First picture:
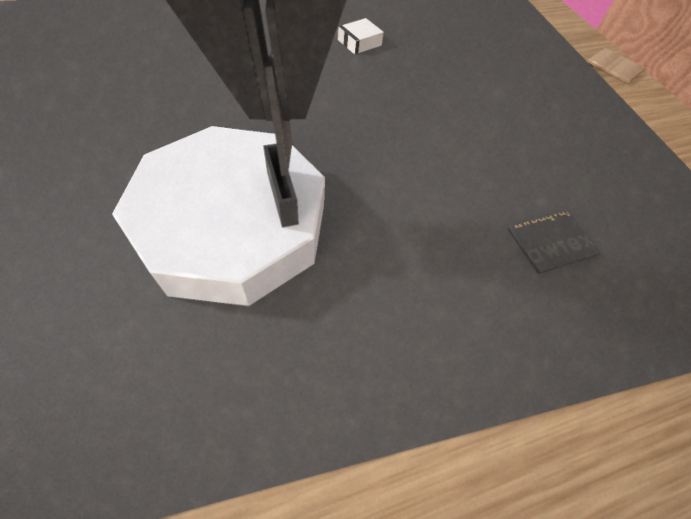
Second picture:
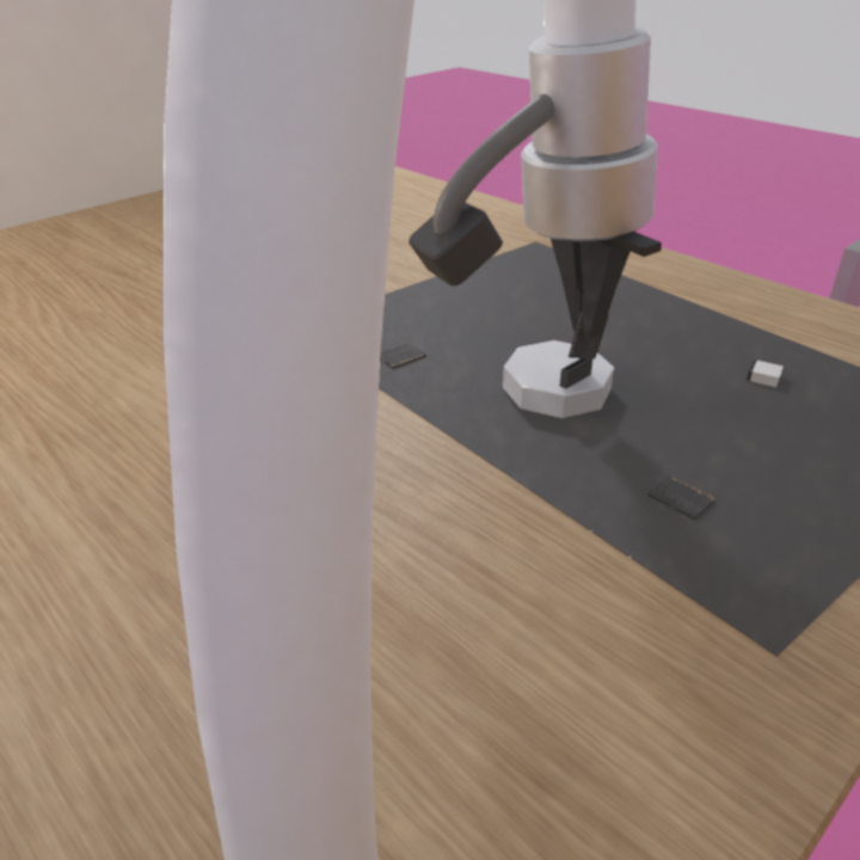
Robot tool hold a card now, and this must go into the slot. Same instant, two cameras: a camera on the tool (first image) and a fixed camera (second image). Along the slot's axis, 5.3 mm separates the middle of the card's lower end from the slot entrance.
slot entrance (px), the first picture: (279, 171)
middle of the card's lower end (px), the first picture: (287, 158)
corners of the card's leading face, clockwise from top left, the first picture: (286, 143), (292, 143), (288, 175), (281, 176)
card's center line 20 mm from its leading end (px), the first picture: (278, 98)
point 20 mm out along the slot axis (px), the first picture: (274, 124)
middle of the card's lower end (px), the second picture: (581, 358)
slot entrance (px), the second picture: (577, 363)
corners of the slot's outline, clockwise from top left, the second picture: (563, 368), (586, 356), (590, 357), (567, 370)
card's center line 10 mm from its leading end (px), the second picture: (585, 344)
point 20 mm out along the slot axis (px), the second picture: (580, 337)
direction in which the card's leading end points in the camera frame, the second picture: [-0.21, 0.90, 0.38]
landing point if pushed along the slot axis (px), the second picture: (580, 364)
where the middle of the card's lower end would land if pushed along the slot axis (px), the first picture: (288, 169)

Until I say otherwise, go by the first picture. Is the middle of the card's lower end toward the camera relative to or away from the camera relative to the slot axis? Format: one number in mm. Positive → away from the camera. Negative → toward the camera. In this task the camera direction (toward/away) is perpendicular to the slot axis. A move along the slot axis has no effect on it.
0

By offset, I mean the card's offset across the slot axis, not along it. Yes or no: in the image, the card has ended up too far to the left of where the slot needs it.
No

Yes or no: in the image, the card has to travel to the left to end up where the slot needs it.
Yes

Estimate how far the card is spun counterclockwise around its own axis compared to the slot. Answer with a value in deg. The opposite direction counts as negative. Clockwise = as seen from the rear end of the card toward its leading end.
-14.8

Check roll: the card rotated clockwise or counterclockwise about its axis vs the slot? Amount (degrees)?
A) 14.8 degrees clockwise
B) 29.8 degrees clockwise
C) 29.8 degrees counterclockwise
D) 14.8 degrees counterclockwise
A

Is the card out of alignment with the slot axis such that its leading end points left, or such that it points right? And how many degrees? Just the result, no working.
right, 3.1 degrees

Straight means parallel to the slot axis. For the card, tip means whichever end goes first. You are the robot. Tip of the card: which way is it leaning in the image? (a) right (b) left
a

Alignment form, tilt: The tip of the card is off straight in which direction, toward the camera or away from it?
The tip is off straight by 17.7° toward the camera.
